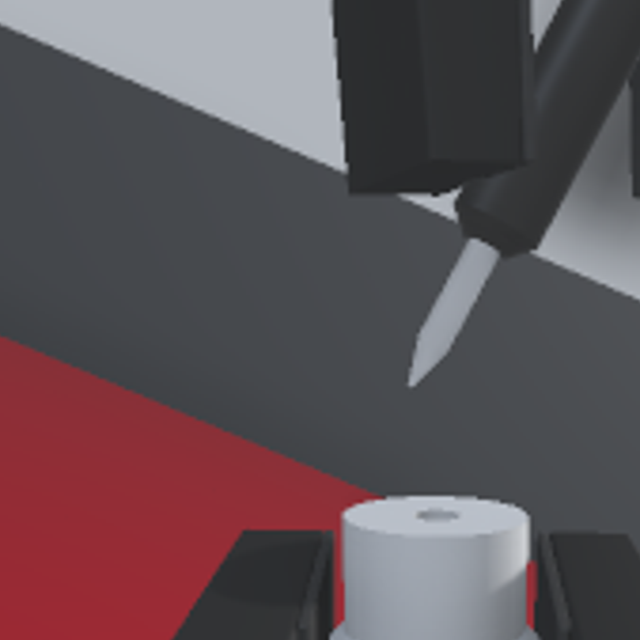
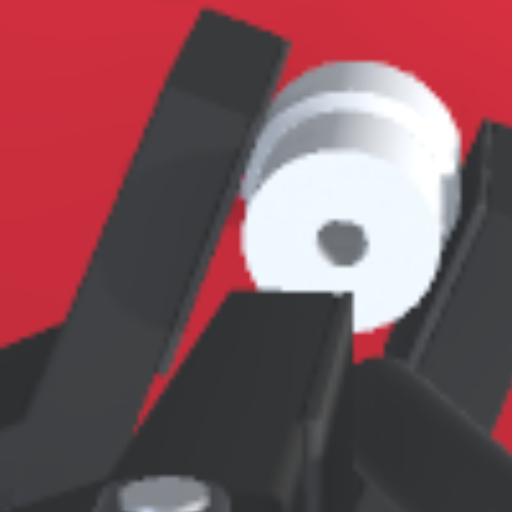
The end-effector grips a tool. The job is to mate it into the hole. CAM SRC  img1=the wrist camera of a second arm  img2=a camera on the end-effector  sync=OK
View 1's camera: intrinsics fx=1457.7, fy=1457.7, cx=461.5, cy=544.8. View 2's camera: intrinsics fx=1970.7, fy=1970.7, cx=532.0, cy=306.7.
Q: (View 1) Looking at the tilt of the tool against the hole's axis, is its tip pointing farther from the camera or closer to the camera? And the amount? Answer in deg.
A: 11° closer

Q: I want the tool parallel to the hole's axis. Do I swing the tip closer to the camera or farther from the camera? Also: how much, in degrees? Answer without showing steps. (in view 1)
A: 11° farther

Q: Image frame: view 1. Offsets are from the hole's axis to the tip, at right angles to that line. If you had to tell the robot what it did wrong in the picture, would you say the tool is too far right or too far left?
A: I'd say it's too far left.

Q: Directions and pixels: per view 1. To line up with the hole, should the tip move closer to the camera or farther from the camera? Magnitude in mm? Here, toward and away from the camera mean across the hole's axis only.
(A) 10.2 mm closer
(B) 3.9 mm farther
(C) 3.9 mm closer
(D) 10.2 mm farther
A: B
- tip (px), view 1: (409, 387)
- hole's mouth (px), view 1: (436, 515)
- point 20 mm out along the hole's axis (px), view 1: (438, 309)
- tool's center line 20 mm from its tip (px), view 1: (511, 197)
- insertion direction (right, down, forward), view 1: [-0.01, 0.97, 0.24]
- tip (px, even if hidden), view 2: (286, 328)
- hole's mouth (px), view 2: (341, 243)
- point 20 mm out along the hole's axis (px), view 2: (323, 334)
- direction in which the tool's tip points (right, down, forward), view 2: [-0.50, -0.37, 0.78]
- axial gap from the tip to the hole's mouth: 13.1 mm
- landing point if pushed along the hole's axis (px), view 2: (301, 269)
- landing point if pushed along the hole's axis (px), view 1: (409, 523)
